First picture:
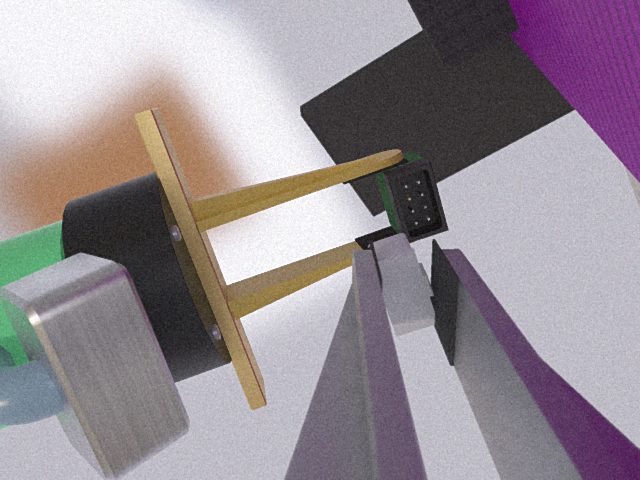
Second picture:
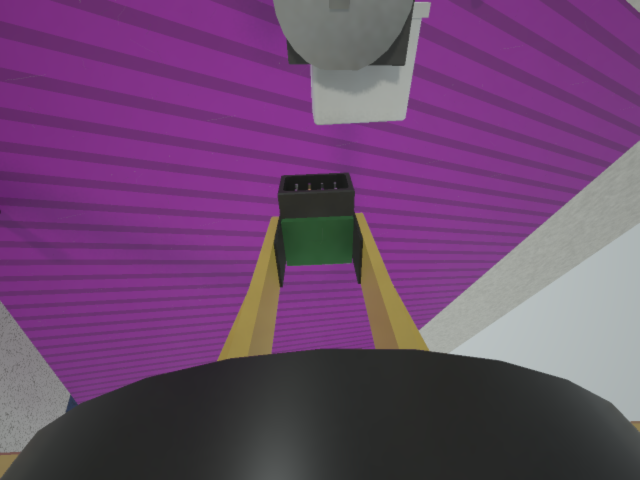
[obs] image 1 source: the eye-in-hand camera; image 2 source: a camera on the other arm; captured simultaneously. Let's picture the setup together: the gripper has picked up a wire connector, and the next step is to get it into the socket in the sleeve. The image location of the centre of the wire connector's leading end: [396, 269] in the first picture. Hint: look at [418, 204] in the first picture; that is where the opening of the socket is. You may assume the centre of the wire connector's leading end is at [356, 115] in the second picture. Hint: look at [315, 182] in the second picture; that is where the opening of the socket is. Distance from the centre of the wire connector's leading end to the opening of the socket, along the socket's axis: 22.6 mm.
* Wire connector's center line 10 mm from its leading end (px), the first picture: [400, 281]
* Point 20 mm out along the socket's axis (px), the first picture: [435, 218]
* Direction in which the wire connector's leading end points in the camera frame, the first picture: [0.02, -0.30, 0.95]
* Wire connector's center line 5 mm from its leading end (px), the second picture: [357, 91]
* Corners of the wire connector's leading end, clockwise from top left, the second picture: [312, 110], [392, 105], [406, 120], [314, 125]
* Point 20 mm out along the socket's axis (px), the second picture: [312, 115]
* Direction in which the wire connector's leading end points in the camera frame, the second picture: [0.03, 0.75, 0.66]
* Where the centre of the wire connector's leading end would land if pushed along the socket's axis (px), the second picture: [353, 203]
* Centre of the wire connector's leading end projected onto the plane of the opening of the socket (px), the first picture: [382, 247]

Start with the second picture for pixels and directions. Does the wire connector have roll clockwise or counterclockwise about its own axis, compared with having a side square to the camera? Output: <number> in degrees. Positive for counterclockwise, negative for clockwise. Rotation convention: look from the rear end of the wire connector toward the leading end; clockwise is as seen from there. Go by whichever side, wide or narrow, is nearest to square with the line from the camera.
11

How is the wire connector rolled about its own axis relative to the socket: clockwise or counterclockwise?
Counterclockwise

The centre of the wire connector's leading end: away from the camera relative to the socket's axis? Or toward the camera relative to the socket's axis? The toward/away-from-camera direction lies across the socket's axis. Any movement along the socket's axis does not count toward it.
Toward

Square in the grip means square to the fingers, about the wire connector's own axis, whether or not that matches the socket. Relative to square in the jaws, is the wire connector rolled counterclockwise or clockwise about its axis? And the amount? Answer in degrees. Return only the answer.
Counterclockwise, 19°

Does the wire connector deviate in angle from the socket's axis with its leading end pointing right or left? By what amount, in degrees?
0°

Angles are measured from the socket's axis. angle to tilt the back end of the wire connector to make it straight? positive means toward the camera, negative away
-5°
